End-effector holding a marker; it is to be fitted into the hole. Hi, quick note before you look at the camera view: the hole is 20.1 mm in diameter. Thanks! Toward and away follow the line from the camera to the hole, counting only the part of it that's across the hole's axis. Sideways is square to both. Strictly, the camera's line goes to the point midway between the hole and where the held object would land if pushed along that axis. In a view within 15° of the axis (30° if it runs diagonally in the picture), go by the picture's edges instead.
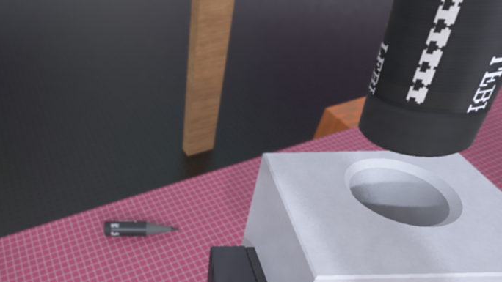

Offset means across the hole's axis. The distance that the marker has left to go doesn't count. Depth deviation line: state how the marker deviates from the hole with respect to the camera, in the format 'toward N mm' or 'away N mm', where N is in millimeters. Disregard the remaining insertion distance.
toward 4.0 mm

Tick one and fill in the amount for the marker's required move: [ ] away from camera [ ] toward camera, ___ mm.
Away from camera, 4.0 mm

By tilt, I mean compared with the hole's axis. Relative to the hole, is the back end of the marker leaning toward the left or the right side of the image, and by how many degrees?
Toward the left side, 6 degrees

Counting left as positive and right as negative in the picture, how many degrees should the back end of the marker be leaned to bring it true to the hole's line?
-6°

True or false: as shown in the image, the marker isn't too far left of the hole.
False
